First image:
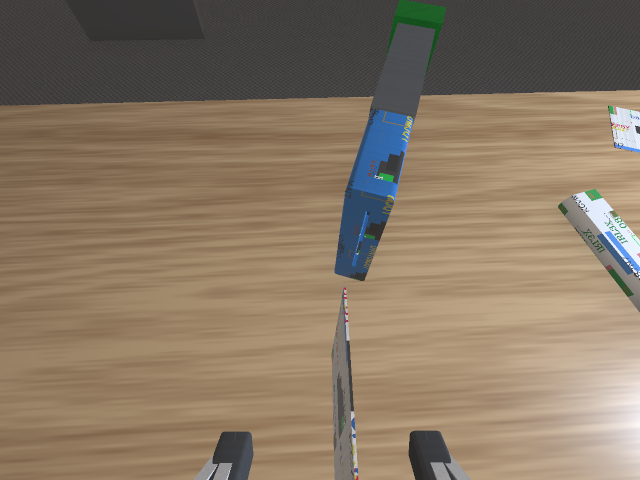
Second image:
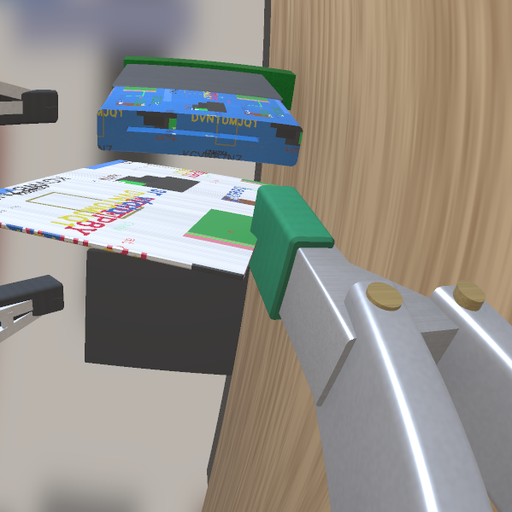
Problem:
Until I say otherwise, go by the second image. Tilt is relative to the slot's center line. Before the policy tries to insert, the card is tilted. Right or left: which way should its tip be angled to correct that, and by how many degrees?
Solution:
Left, 14 degrees
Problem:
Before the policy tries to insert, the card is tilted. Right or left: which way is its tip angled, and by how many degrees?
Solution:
Right, 14 degrees
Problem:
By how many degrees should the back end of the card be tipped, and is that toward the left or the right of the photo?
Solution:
14°, toward the right.
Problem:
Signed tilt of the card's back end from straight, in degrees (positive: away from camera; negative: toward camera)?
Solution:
-18°
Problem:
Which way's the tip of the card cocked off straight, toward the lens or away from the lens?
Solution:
Away
